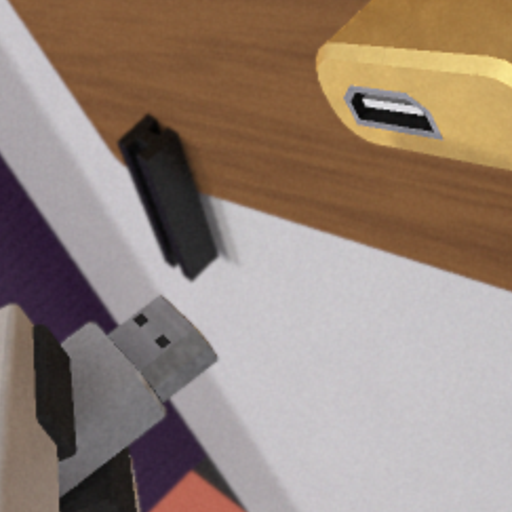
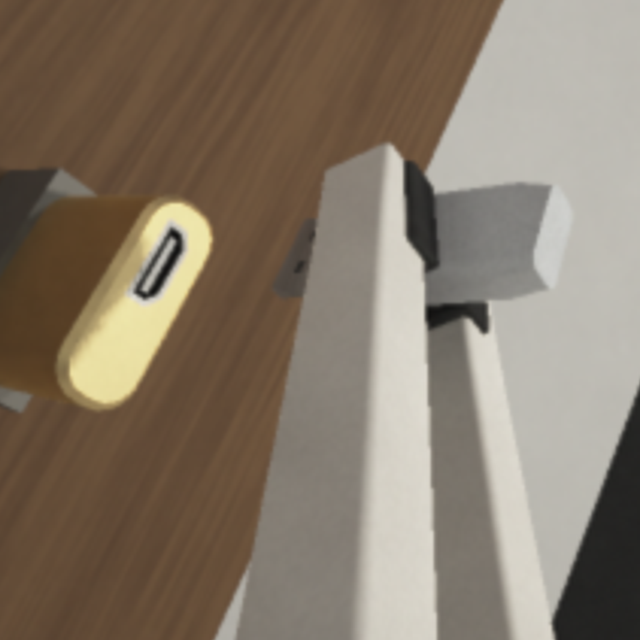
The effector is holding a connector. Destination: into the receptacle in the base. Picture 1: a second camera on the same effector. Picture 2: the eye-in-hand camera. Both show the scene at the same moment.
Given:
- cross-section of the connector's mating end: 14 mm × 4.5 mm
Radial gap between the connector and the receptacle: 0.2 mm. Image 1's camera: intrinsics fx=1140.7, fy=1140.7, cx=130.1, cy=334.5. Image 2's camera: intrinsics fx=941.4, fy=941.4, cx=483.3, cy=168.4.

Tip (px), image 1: (186, 322)
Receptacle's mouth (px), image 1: (388, 110)
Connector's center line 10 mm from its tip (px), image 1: (123, 370)
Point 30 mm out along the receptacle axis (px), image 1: (229, 264)
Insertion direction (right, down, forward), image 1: [0.71, -0.68, 0.19]
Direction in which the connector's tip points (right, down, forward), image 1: [0.79, -0.61, 0.08]
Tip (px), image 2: (294, 261)
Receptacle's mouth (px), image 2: (161, 265)
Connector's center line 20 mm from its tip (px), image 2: (394, 251)
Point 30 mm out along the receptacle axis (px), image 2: (266, 272)
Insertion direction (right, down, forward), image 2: [-0.80, 0.02, 0.60]
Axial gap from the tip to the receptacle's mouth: 38.6 mm
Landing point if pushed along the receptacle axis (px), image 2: (155, 253)
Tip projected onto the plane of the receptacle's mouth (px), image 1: (390, 124)
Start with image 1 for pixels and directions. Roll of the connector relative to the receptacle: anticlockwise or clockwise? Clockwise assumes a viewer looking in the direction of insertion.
Clockwise
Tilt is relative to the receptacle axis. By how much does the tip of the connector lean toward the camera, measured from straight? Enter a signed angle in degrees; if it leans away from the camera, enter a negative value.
6°
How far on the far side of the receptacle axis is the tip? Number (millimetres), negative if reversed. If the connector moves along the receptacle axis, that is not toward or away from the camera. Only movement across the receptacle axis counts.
2.2
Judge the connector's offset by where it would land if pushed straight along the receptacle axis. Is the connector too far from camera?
Yes
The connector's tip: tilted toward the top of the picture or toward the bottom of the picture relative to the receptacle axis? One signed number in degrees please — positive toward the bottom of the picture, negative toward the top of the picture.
7
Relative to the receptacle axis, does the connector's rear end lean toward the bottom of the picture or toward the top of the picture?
Up
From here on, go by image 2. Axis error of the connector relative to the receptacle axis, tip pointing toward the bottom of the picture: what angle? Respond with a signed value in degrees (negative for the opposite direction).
7
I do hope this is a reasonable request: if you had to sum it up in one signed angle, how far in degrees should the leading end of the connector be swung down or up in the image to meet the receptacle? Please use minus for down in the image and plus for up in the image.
+7°
